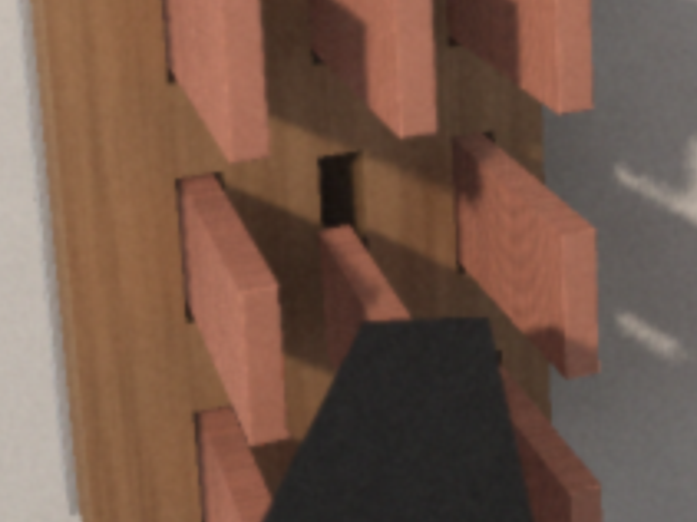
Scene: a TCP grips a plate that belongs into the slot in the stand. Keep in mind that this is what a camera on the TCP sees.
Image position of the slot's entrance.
(344, 224)

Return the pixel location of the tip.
(338, 289)

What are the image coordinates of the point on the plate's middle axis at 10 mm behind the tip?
(357, 322)

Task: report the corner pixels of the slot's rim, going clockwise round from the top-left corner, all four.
(317, 156), (362, 150), (370, 290), (325, 298)

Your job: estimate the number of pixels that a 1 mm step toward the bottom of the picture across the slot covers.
6.9

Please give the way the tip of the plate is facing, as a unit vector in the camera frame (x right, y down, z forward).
[-0.34, -0.23, 0.91]

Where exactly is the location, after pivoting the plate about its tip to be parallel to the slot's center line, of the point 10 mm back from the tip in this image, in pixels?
(357, 318)

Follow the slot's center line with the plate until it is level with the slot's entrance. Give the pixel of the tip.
(333, 283)

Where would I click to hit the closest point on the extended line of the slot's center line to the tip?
(348, 230)

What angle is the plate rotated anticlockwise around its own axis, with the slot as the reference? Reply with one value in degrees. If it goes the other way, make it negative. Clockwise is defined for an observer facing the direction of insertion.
+1

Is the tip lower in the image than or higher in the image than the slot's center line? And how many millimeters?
Lower, 8.4 mm

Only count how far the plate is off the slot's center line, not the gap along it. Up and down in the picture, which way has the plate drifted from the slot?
Down
